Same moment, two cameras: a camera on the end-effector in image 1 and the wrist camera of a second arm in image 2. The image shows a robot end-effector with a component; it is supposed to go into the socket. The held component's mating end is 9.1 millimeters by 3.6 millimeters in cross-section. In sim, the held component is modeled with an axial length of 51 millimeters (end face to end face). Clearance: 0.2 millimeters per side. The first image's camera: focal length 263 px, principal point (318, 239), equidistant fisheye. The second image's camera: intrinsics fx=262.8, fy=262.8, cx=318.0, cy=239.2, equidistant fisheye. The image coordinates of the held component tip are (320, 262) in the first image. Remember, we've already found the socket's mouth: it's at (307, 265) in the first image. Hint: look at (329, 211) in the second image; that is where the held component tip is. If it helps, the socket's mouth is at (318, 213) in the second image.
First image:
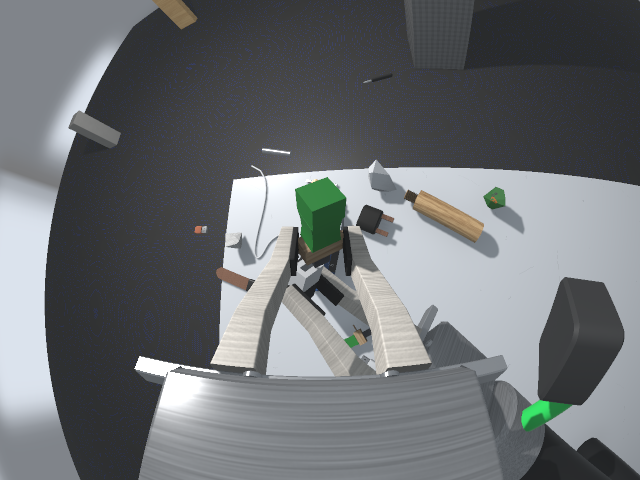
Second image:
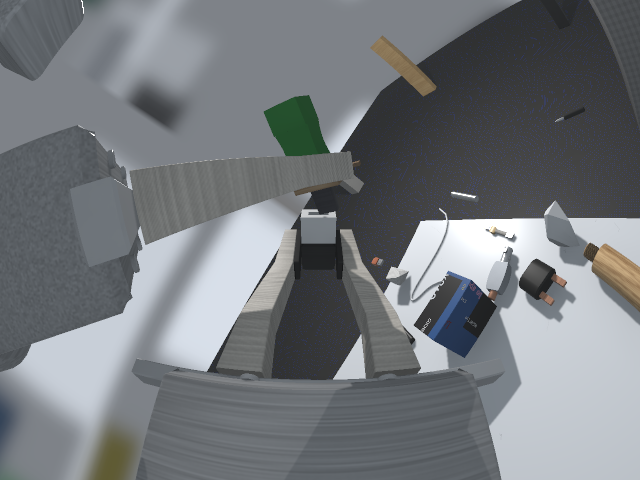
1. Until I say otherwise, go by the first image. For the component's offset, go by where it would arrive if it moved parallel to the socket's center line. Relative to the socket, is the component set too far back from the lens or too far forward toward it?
Too far back from the lens, 3 mm.
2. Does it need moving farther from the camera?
No.
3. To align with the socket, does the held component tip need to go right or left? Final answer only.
Left
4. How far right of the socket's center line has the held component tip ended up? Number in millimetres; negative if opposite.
+6
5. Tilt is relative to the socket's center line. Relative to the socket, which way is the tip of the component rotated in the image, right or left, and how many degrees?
Right, 10 degrees
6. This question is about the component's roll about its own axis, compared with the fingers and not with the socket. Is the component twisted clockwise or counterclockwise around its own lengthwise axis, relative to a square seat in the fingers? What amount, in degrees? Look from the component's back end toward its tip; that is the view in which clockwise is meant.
29 deg counterclockwise
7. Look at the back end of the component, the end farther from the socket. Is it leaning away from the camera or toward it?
Toward it
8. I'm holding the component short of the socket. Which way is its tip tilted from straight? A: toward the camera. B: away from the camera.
B
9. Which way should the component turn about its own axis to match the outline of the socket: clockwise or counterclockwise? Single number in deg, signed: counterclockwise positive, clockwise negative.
+21
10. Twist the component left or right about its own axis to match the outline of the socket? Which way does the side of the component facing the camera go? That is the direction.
Right
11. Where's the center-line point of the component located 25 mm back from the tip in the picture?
(320, 233)
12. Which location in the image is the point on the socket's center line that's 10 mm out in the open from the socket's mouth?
(311, 252)
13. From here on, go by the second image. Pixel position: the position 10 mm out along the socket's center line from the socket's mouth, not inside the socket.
(318, 192)
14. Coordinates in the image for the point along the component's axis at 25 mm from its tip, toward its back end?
(309, 158)
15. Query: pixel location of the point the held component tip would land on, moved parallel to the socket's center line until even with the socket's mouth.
(329, 216)
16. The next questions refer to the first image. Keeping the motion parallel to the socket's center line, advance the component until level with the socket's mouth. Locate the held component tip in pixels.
(319, 266)
